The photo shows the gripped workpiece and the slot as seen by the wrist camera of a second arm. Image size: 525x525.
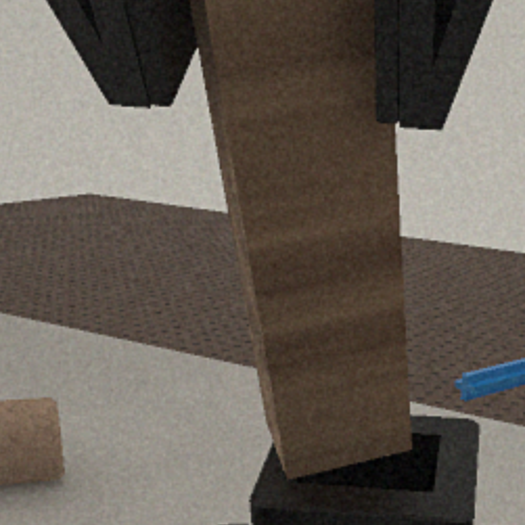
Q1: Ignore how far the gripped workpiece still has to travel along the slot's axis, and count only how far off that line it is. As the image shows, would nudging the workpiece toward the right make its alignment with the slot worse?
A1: No
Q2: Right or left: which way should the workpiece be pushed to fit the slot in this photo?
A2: It should be pushed to the right.
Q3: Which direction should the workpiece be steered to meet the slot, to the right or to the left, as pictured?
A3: It should be steered to the right.
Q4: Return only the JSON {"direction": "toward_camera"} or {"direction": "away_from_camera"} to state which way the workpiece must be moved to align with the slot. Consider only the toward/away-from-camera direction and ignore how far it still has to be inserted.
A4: {"direction": "toward_camera"}
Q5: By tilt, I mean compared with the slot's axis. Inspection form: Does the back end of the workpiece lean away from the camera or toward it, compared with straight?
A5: The back end leans 5° toward the camera.
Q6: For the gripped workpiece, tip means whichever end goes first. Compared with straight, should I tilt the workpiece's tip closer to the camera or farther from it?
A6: Closer to the camera.
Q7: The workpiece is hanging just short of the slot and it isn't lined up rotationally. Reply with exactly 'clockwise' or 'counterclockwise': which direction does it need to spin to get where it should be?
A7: clockwise
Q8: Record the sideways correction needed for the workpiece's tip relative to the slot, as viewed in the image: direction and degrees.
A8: Left, 4°
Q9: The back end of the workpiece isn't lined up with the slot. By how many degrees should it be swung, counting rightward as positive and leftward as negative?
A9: +4°
